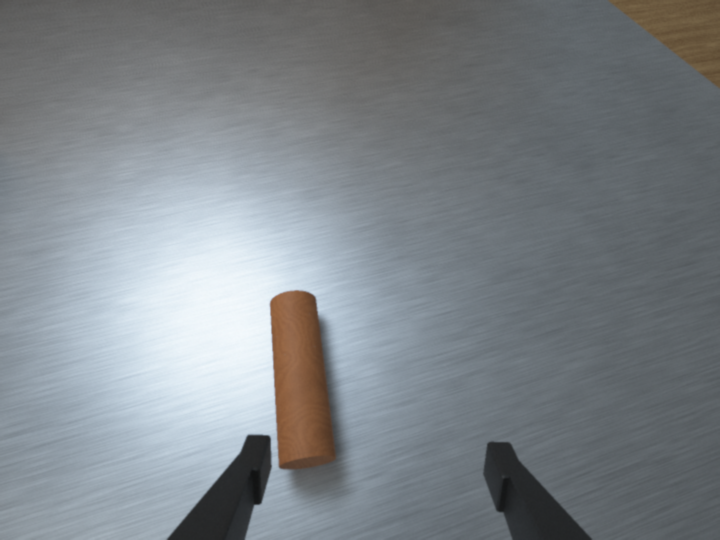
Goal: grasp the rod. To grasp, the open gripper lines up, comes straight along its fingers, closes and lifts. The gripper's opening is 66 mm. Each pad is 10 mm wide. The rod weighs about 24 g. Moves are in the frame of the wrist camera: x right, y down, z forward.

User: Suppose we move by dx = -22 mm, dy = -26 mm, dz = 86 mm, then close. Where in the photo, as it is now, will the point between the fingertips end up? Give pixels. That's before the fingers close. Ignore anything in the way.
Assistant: (328, 330)

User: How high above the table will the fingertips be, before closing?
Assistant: 15 mm

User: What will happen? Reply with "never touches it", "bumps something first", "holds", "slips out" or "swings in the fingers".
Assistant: holds

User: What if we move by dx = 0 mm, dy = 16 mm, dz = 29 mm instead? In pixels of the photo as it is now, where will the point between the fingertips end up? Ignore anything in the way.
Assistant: (374, 462)

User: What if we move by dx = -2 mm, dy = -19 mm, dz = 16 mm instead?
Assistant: (370, 380)

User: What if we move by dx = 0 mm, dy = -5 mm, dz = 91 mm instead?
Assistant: (370, 370)
